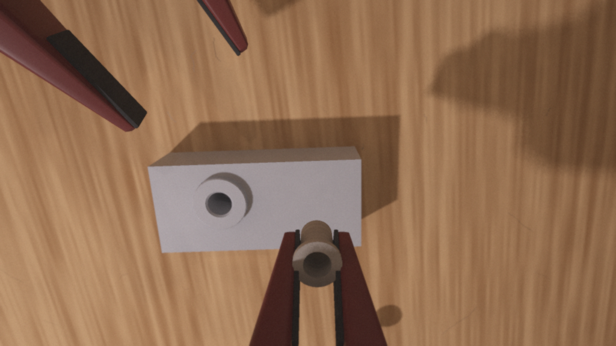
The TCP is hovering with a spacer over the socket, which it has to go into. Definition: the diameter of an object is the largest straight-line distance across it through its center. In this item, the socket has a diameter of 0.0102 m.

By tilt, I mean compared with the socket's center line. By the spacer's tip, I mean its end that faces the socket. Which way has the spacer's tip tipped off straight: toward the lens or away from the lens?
Away from the lens, by 2°.
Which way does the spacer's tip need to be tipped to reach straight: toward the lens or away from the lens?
Toward the lens, by 2°.
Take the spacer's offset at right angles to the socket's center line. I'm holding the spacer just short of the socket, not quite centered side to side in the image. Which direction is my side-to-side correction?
Leftward.
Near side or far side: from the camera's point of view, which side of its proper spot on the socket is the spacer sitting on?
Near side
